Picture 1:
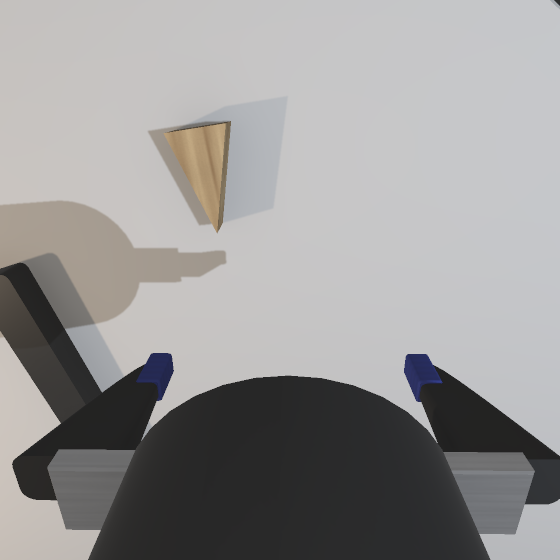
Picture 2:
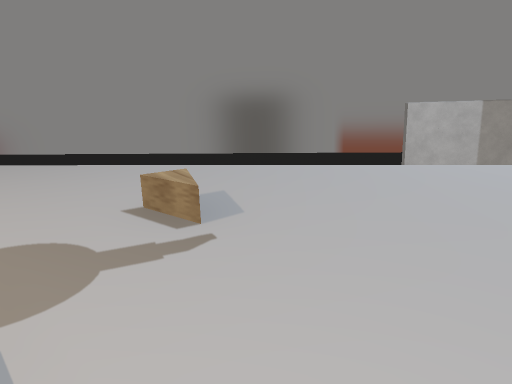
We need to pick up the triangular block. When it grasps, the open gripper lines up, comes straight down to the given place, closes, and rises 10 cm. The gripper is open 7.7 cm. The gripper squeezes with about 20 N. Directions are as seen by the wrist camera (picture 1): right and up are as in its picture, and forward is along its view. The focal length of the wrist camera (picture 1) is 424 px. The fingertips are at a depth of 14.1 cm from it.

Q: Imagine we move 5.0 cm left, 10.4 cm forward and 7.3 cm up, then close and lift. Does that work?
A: Yes.
